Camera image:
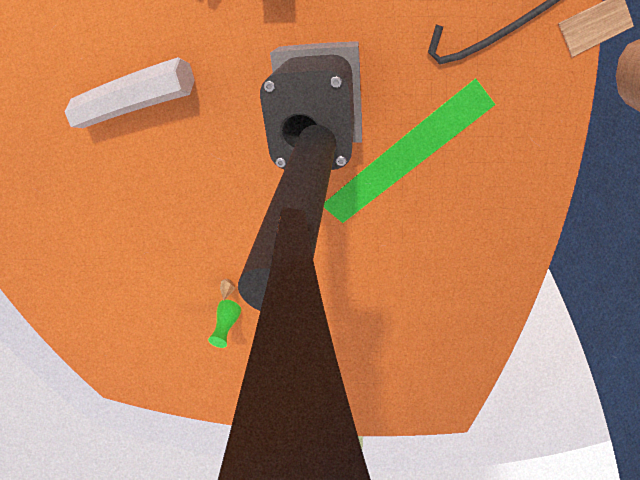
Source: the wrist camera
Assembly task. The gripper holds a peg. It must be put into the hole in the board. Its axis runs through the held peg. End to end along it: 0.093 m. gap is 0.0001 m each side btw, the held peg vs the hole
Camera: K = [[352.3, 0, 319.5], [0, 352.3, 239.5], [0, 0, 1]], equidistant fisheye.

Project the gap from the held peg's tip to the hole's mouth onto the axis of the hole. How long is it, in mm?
4 mm
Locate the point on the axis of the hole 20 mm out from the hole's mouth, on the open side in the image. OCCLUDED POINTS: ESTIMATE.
(292, 150)
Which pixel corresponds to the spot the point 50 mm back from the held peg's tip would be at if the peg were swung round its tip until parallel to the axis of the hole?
(300, 200)
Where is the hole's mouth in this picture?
(300, 133)
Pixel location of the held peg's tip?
(317, 142)
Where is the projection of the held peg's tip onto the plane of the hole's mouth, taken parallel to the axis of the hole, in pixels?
(318, 139)
